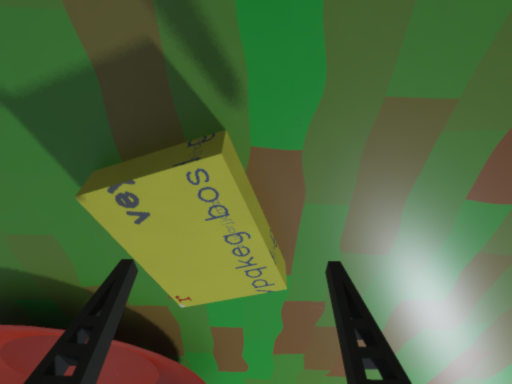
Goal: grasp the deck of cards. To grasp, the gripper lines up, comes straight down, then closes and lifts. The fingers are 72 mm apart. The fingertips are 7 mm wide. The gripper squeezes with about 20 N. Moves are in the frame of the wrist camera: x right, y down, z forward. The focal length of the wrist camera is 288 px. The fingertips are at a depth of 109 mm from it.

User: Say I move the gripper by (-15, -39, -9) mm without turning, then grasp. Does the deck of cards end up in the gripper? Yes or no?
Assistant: No
